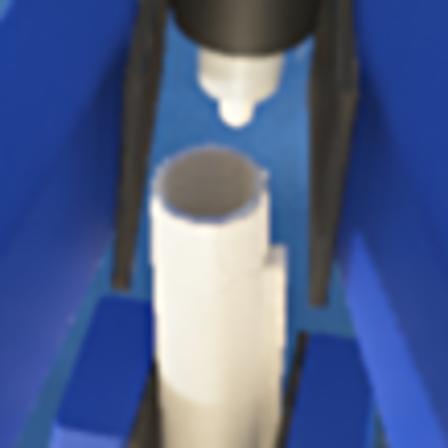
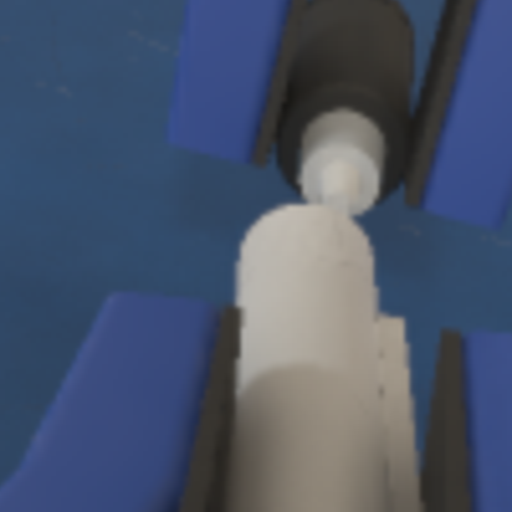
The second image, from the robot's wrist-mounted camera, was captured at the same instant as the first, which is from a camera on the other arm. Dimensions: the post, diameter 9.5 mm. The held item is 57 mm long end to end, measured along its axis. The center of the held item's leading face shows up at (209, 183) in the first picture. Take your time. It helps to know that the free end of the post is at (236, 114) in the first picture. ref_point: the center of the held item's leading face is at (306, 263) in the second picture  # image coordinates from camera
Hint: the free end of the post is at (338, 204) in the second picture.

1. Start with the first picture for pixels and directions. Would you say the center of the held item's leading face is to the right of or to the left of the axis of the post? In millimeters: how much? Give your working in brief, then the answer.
Leading end at (209, 183), post at (236, 114)
Gap along the axis ≈ 12.5 mm
Pushed straight on, it lands at (215, 104)
Its miss has a component of 21.7 px to the left
Scale that way ≈ 9.2 px/mm
Offset = 21.7 / 9.2 = 2.4 mm
So: 2.4 mm left

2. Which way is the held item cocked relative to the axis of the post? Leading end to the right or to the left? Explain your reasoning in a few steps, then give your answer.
Leading end at (209, 183)
50 mm back along its center line: (212, 445)
If it were straight, that would be at (192, 442)
The difference has a component of 20.7 px to the right
At about 7.48 px/mm, that's 20.7 / 7.48 = 2.8 mm
Its back end leans asin(2.8 / 50) = 3° that way, so its leading end points to the left
So: left

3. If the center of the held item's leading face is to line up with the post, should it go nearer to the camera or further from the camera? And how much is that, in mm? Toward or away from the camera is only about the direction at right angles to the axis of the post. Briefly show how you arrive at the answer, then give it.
The first picture: leading end at (209, 183), post at (236, 114)
The second picture: leading end at (306, 263), post at (338, 204)
Let g be the gap along the axis, d the offset away from the first picture's camera, and s the offset to the right in the first picture
s ≈ -2.4 mm
In the first picture it looks 8.1 mm out along the axis: 0.72 g - 0.69 d - 0.01 s = 8.1
In the second picture it looks 6.1 mm out along the axis: 0.42 g + 0.9 d + 0.15 s = 6.1
Solving: g = 12.5 mm, d = 1.3 mm
So: 1.3 mm nearer

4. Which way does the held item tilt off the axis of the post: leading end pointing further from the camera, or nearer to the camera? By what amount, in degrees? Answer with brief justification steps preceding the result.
Leading end at (209, 183)
50 mm back along its center line: (212, 445)
If it were straight, that would be at (192, 442)
The difference has a component of 2.2 px nearer to the camera
At about 6.5 px/mm, that's 2.2 / 6.5 = 0.3 mm
Its back end leans asin(0.3 / 50) = 0° that way
So: 0°
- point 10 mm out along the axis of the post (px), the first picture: (231, 178)
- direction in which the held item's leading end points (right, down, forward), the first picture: [0.04, -0.81, -0.59]
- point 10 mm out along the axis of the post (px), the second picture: (334, 245)
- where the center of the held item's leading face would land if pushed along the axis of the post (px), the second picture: (312, 210)
